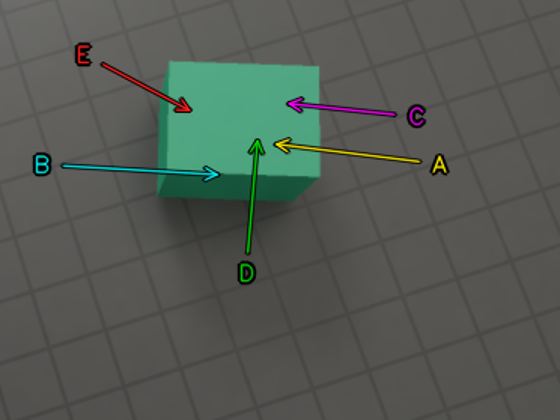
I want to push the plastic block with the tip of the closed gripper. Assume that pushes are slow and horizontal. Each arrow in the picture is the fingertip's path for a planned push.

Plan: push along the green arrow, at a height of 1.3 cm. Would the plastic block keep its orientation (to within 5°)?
No
